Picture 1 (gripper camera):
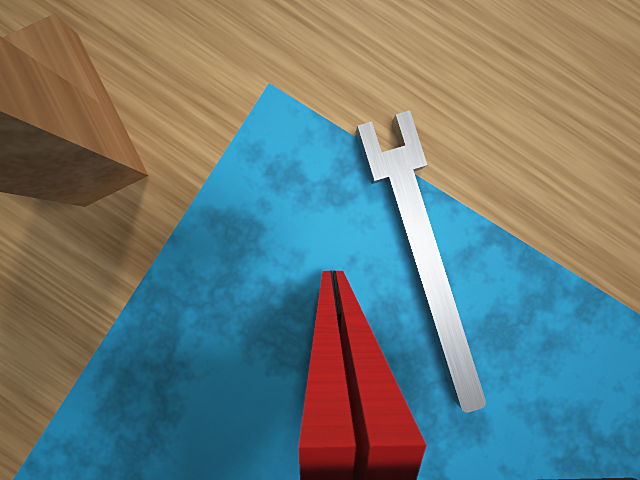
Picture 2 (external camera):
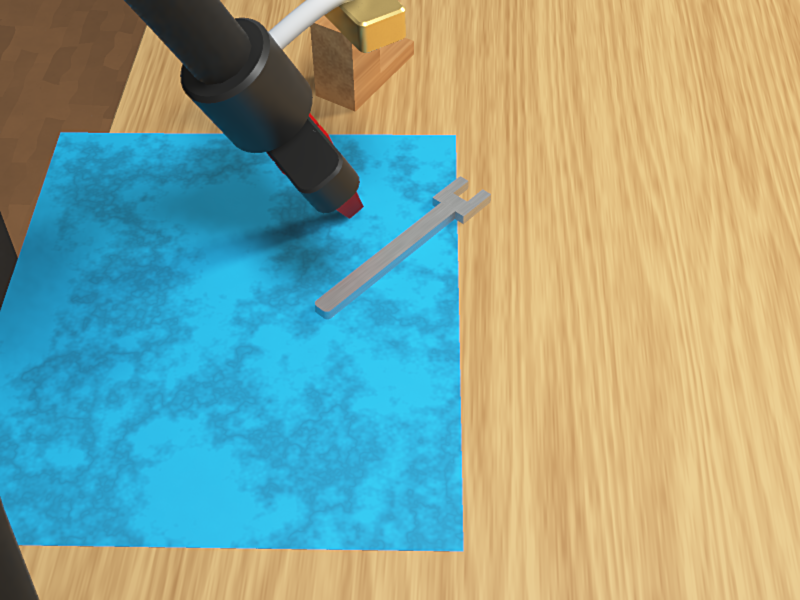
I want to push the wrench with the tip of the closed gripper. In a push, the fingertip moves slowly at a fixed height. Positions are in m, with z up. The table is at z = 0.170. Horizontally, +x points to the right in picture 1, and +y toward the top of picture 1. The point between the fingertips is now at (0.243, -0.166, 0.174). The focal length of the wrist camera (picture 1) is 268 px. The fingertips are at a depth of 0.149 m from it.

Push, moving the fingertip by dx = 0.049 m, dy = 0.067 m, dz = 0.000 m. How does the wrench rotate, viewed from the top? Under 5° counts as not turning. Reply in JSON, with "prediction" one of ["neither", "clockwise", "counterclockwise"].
{"prediction": "clockwise"}

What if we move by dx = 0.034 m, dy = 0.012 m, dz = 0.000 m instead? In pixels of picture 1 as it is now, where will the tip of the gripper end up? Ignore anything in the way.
(392, 258)
